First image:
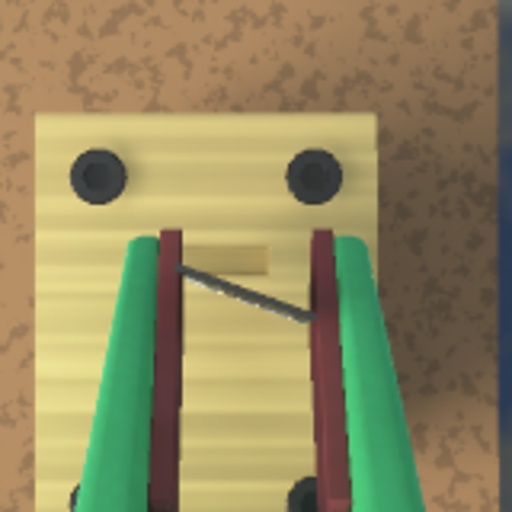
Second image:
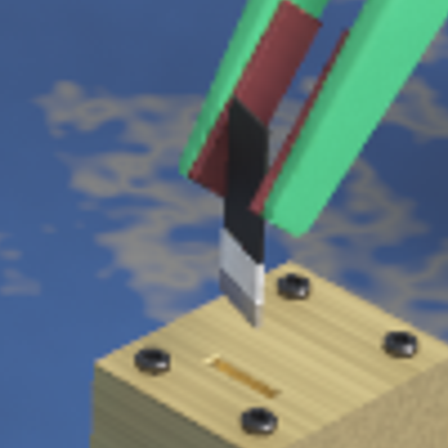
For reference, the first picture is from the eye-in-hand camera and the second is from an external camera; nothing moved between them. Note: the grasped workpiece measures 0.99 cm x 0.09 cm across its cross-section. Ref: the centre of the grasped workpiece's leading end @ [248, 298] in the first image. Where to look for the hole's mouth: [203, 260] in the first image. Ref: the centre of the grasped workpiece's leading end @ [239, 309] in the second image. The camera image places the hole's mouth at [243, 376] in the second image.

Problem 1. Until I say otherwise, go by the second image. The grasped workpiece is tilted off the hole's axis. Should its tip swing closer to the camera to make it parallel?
Yes
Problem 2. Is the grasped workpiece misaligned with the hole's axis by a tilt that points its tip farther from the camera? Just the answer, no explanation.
Yes
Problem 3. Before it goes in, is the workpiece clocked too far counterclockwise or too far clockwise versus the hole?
clockwise
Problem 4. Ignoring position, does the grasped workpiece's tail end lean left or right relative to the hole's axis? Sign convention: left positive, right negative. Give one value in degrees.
0
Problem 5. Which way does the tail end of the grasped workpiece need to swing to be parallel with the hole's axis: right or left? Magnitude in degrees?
0°
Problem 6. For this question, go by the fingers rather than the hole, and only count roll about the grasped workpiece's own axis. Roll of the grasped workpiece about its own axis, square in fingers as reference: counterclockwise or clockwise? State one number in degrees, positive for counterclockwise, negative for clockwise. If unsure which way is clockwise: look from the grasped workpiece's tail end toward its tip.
-20
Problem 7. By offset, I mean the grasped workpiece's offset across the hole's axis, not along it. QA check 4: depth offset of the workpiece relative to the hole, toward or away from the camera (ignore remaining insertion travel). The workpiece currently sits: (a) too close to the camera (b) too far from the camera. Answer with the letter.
b
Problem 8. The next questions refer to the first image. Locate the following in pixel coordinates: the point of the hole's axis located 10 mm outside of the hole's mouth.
[201, 260]
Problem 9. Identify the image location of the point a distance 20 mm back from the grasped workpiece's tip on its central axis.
[246, 294]
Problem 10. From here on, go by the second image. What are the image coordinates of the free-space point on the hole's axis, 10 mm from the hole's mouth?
[247, 312]
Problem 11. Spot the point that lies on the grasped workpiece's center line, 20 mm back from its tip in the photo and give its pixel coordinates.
[246, 182]
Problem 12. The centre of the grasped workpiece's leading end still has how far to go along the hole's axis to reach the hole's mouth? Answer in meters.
0.007 m
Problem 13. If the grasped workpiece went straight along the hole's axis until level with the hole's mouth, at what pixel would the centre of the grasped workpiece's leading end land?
[237, 355]
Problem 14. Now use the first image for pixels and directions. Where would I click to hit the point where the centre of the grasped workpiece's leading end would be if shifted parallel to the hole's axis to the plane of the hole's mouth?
[247, 296]
